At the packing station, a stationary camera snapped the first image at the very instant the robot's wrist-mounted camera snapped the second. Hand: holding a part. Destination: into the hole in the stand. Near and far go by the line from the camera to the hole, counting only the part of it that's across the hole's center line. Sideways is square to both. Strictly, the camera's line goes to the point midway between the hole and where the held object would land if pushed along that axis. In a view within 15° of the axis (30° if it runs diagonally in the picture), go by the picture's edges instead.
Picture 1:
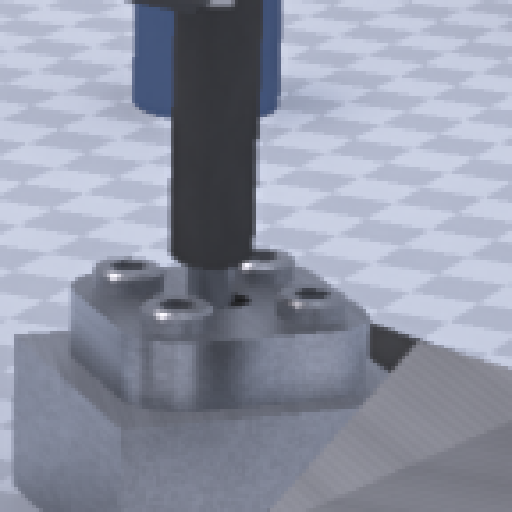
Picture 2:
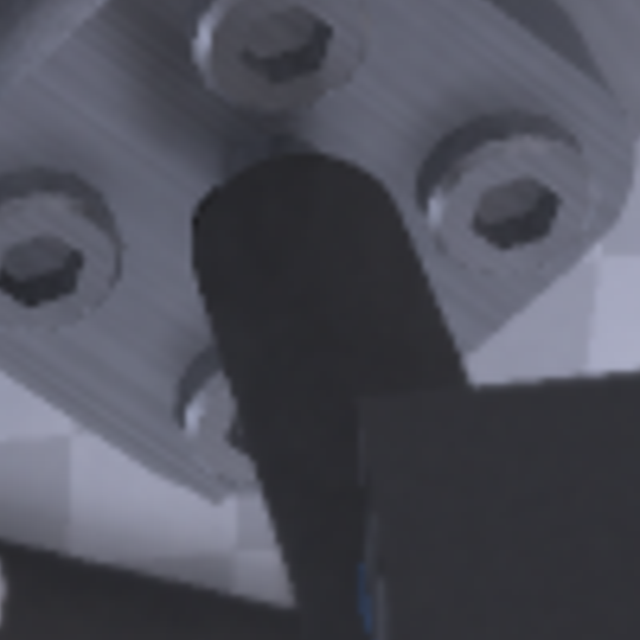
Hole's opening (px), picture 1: (226, 300)
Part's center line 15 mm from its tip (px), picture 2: (351, 393)
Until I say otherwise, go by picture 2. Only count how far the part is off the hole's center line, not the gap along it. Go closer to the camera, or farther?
Farther.
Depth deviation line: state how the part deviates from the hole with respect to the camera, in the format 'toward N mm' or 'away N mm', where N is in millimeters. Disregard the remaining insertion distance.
toward 1.8 mm
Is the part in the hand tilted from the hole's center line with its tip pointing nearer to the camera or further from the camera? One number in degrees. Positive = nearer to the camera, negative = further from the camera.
-9
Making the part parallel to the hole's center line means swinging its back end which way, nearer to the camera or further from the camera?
Further
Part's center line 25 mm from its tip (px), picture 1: (217, 48)
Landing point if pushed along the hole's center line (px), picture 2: (271, 174)
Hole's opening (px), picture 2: (250, 220)
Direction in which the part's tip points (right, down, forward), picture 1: [-0.07, 0.85, 0.53]
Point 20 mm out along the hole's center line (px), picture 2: (389, 580)
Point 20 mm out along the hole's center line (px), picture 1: (232, 90)
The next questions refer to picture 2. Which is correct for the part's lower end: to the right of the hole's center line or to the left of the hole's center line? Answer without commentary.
Right
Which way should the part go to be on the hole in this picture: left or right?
left
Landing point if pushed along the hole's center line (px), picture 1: (209, 304)
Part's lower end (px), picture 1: (209, 300)
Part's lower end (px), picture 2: (274, 181)
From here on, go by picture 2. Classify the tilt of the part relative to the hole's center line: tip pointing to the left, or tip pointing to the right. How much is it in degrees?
Right, 1°
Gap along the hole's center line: 0.4 mm
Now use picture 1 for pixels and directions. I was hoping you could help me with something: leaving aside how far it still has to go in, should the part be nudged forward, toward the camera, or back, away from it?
back
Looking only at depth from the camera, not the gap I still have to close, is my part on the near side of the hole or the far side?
It's on the near side.
